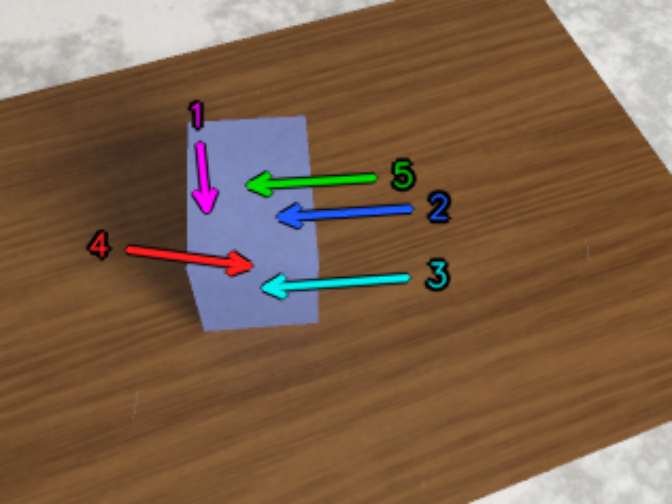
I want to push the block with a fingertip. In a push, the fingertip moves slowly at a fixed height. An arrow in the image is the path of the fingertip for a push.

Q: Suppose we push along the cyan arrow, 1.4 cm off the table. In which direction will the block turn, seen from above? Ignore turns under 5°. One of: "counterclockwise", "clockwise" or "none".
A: clockwise
